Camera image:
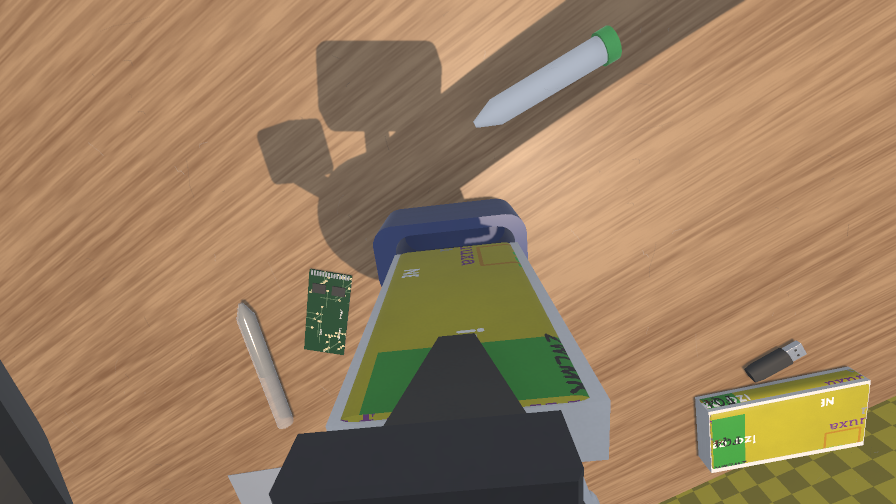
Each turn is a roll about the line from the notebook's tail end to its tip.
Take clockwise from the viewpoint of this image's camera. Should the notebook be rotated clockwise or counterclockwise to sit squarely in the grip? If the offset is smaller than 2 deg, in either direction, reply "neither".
neither
